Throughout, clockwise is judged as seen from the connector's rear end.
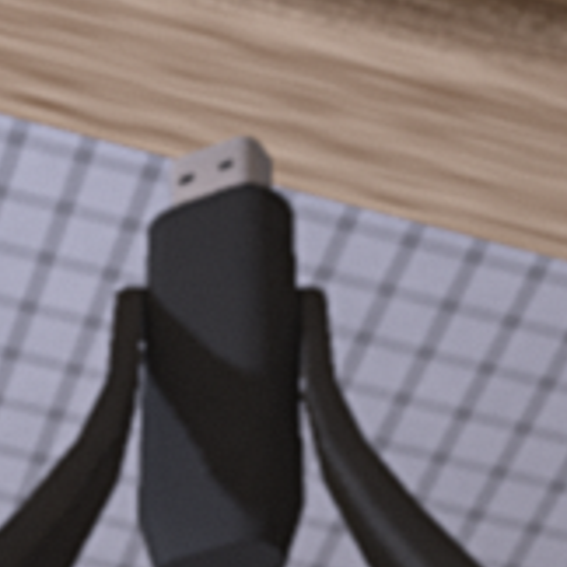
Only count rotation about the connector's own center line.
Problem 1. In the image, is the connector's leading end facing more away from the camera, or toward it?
Away
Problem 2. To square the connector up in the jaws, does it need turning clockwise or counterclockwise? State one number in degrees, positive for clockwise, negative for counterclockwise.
28.0
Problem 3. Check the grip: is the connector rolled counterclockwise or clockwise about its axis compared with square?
Counterclockwise
